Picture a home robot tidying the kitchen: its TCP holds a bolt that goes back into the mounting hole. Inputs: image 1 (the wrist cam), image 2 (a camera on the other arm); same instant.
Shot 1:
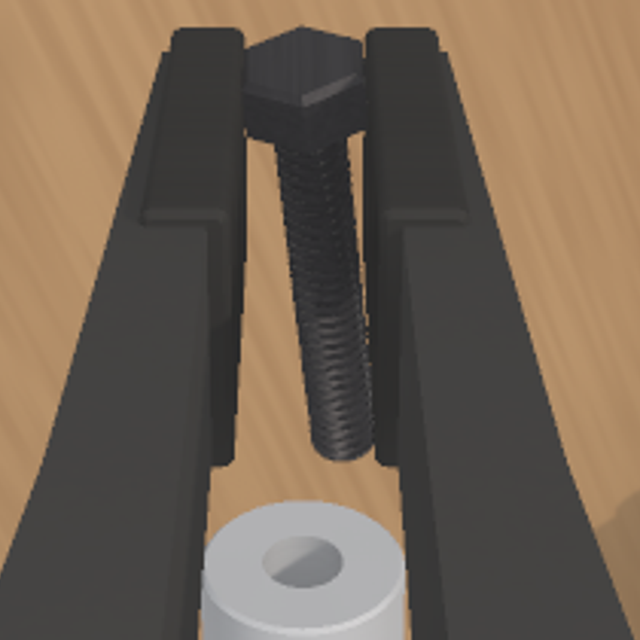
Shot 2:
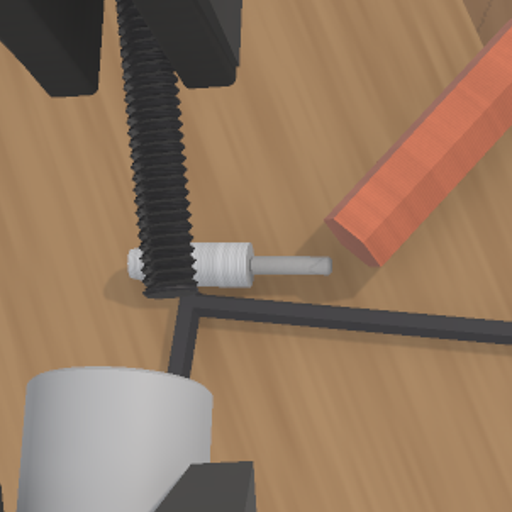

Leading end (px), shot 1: (344, 439)
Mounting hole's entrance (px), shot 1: (302, 561)
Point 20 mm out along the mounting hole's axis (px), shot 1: (302, 373)
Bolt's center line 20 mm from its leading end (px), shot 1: (325, 271)
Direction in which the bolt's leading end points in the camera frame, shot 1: [0.09, 0.82, 0.57]
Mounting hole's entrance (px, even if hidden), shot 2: (121, 389)
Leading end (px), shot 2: (171, 294)
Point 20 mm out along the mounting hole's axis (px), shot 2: (132, 203)
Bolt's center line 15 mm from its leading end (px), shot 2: (157, 153)
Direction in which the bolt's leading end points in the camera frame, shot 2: [0.10, 0.99, -0.05]
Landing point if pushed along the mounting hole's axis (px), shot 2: (165, 395)
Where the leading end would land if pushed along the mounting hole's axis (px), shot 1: (343, 539)
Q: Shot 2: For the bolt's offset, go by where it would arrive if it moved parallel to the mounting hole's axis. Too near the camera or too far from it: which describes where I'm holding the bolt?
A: Too far from it.
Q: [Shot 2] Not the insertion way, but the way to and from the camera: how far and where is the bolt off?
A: 1.8 mm too far from the camera
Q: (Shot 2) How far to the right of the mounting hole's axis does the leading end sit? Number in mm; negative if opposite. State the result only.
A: 4.5
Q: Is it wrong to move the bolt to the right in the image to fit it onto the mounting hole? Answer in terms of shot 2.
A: Yes
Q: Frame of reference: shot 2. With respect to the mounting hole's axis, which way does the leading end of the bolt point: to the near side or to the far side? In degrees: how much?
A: Far side, 9 deg
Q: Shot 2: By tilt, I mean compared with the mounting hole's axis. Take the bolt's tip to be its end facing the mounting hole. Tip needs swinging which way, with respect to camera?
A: Toward the camera.
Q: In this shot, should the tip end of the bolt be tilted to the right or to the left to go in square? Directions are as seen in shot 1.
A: It should be tilted to the left.
